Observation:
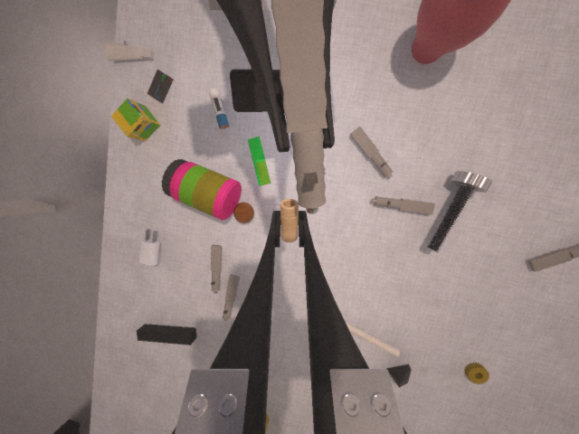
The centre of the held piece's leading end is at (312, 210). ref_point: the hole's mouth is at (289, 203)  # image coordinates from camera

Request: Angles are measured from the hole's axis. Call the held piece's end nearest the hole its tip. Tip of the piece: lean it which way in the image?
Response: Left
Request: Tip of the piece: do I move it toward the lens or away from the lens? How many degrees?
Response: Away from the lens, 4°
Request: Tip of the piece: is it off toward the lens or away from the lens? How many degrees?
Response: Toward the lens, 4°
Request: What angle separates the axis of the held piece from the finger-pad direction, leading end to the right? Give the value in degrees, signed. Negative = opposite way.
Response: +5
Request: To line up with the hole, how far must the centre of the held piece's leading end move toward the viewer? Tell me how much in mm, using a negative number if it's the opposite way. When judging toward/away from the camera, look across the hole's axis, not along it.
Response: -11.6
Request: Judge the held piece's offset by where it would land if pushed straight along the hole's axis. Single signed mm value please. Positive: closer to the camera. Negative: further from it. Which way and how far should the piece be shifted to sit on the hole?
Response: -11.6
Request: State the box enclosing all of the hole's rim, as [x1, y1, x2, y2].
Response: [283, 200, 295, 206]
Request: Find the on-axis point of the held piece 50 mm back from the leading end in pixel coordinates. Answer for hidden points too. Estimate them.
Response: (303, 91)
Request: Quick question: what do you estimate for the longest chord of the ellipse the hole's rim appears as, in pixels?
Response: 12 px
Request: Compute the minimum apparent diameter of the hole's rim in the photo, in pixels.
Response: 7 px
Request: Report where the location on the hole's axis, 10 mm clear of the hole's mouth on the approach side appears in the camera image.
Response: (289, 186)
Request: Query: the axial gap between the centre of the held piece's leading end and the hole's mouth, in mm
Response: 3.6 mm
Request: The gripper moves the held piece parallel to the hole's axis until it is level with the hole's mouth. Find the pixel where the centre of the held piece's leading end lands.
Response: (312, 216)
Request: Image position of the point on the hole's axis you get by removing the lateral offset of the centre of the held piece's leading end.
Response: (289, 197)
